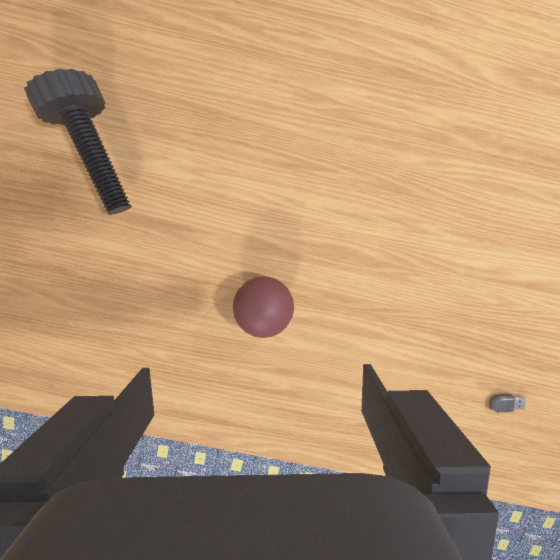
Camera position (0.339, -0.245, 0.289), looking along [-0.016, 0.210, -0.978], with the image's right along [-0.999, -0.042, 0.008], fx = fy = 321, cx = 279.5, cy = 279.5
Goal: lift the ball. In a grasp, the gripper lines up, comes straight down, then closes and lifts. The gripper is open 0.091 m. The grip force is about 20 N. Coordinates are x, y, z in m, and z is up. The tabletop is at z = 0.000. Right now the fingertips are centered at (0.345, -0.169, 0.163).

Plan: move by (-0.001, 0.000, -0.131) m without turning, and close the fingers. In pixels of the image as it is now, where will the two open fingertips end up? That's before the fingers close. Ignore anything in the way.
(213, 305) and (322, 303)

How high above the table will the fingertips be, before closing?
0.032 m

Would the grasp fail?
No.

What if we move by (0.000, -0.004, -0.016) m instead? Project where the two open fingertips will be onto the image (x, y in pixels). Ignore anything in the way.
(164, 366) and (354, 362)

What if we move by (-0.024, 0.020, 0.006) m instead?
(204, 443) and (415, 439)

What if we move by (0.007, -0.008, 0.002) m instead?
(133, 375) and (348, 372)

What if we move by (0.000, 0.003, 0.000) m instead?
(152, 397) and (361, 393)
